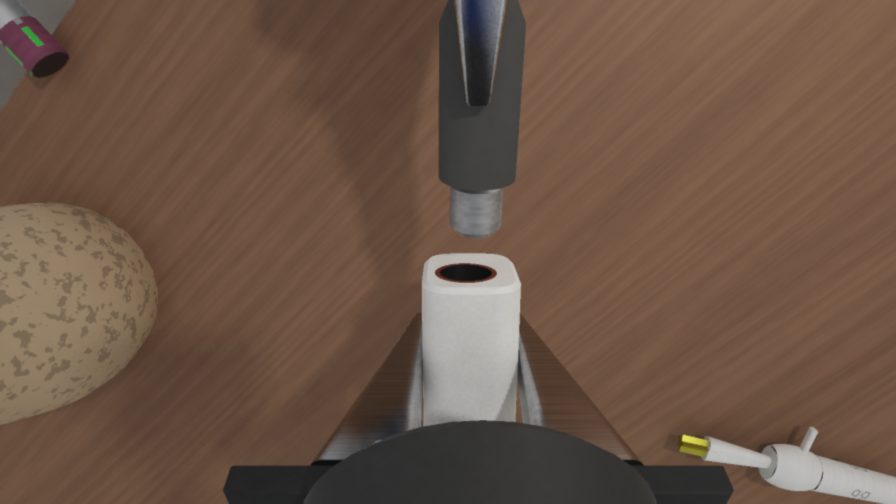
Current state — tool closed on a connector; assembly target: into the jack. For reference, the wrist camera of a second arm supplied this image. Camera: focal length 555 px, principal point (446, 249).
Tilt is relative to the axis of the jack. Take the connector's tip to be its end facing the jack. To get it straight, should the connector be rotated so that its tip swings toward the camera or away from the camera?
Toward the camera
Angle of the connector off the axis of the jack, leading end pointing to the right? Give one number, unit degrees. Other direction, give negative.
-1.0
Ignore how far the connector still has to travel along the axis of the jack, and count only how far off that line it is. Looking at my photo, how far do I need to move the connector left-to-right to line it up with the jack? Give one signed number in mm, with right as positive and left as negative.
-2.2 mm
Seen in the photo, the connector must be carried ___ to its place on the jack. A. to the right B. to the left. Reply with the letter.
B
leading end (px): (475, 230)
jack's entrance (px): (465, 272)
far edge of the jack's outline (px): (466, 264)
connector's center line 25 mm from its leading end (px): (478, 130)
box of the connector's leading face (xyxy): [457, 223, 492, 238]
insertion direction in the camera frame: [0.00, 0.96, 0.28]
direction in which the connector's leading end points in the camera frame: [-0.01, 0.89, 0.45]
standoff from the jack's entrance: 0.0109 m
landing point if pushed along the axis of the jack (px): (474, 272)
